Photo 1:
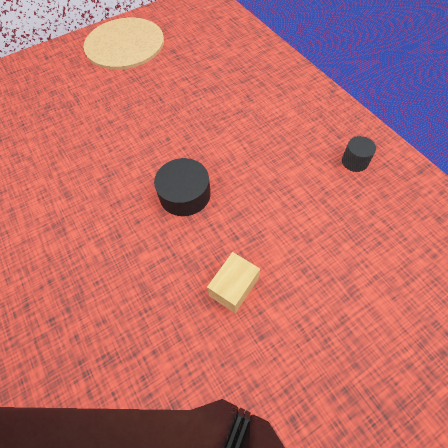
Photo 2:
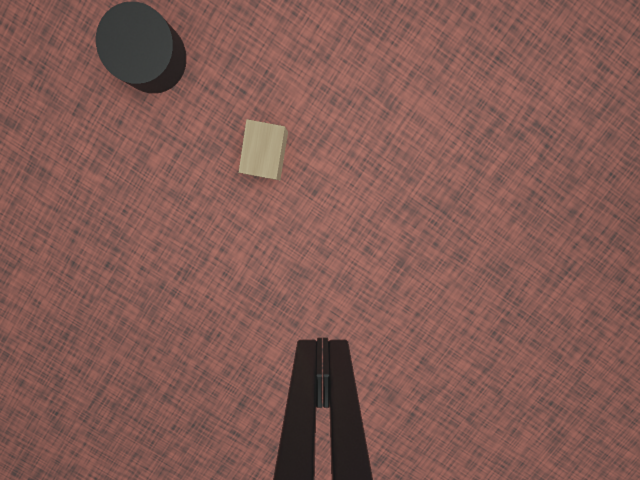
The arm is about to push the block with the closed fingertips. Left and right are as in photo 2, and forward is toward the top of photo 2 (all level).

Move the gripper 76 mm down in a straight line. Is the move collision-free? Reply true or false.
true
